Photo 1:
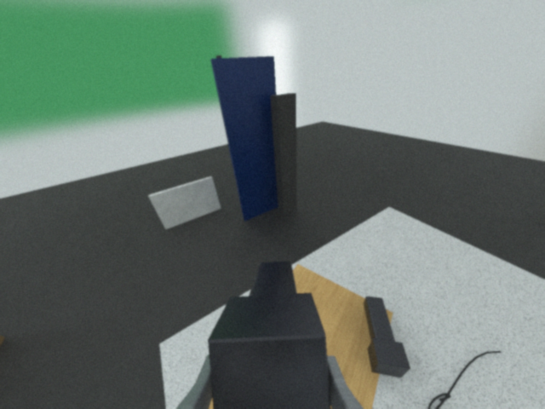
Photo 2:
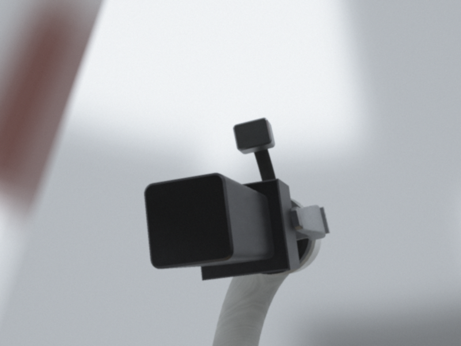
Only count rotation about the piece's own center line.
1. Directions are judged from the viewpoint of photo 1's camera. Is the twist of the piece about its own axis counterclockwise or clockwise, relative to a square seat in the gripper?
Counterclockwise

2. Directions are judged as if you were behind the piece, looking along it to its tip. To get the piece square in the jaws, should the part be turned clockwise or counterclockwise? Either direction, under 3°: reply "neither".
Clockwise
